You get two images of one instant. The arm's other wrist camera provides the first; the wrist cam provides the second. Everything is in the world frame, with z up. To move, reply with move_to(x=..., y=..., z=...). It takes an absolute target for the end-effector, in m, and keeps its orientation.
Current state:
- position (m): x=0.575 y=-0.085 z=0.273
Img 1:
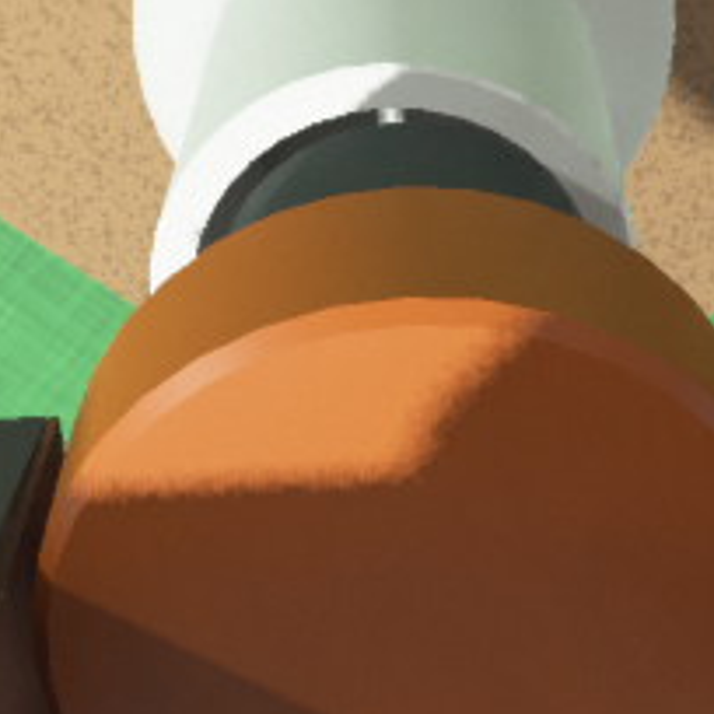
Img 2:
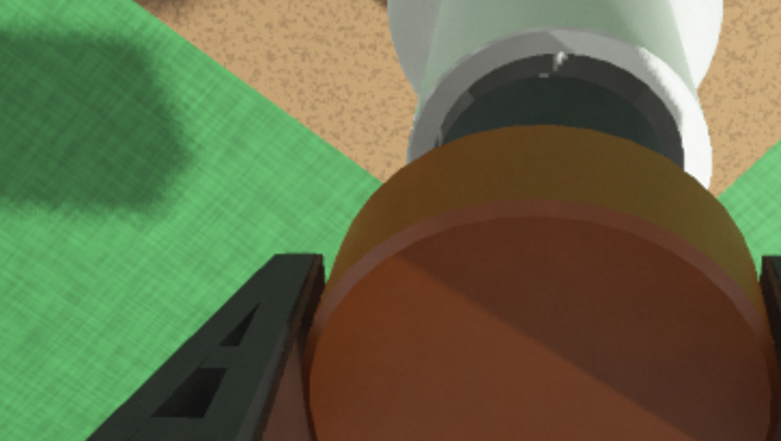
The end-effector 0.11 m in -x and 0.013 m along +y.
move_to(x=0.465, y=-0.072, z=0.273)
